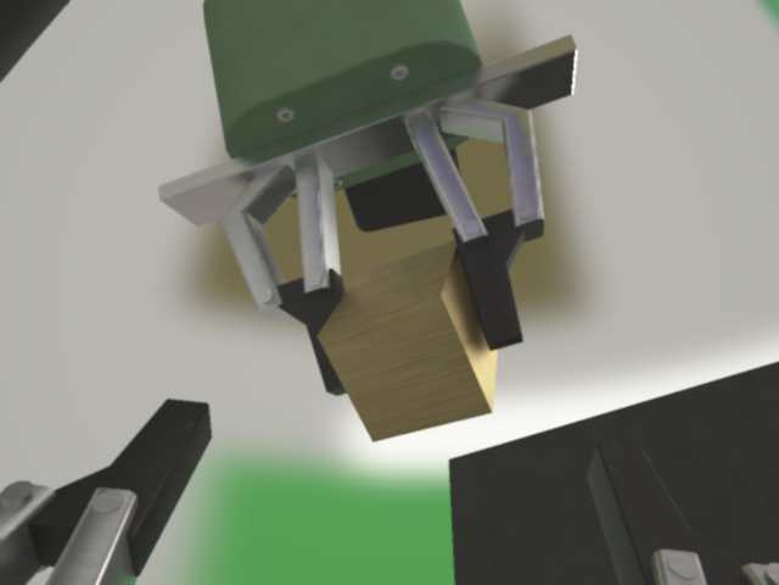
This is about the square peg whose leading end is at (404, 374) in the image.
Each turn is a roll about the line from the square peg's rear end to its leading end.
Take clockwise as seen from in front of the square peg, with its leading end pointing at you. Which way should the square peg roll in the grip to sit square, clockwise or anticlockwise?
clockwise
